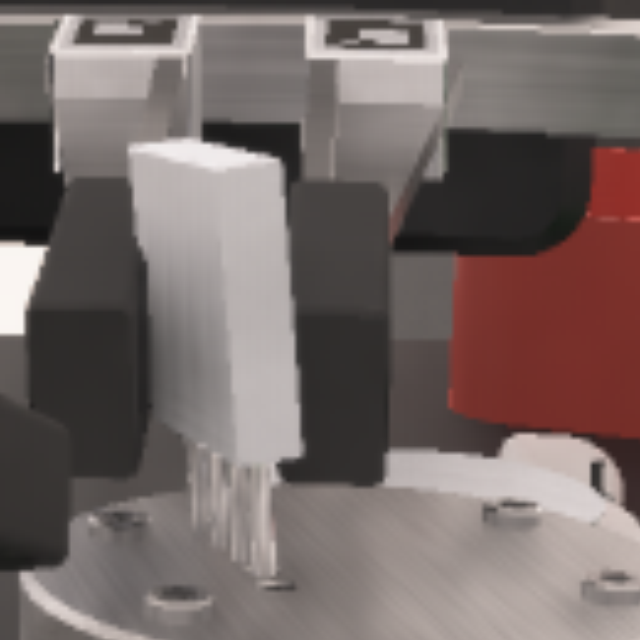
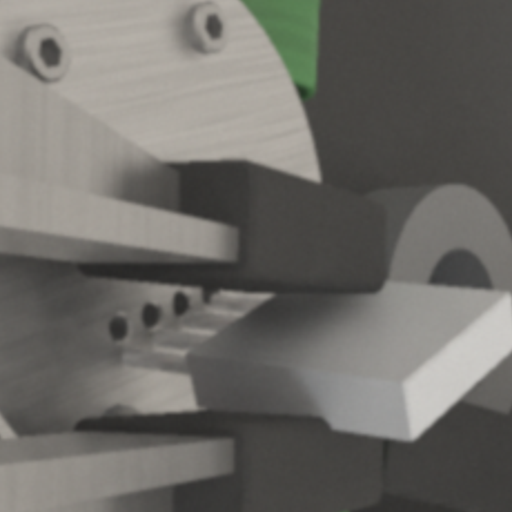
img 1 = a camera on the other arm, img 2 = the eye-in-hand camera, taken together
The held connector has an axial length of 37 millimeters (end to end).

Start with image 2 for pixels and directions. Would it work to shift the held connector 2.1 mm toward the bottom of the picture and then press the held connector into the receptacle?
No. That move goes the wrong way. Swing the held connector's rear end 6 degrees toward the top of the picture, pivoting on its leading end. Turn it 8 degrees clockwise, as seen from its rear end. Move the held connector 2.1 mm toward the top of the picture. Then guide it straight in.

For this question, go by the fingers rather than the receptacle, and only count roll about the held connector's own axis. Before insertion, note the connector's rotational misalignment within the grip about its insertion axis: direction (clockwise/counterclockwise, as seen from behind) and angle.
Counterclockwise, 25°

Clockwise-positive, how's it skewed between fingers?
-25°
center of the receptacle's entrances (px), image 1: (256, 562)
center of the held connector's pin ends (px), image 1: (233, 552)
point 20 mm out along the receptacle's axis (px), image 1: (262, 349)
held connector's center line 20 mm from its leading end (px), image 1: (217, 341)
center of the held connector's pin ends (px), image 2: (173, 328)
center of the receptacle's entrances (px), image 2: (167, 309)
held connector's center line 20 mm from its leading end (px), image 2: (320, 346)
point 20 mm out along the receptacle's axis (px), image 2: (310, 306)
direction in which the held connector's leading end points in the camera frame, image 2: [-0.83, -0.09, 0.55]
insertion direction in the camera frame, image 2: [-0.82, 0.00, 0.58]
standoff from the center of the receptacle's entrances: 0.9 mm
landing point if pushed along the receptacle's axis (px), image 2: (168, 328)
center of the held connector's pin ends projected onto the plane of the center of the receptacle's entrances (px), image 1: (232, 561)
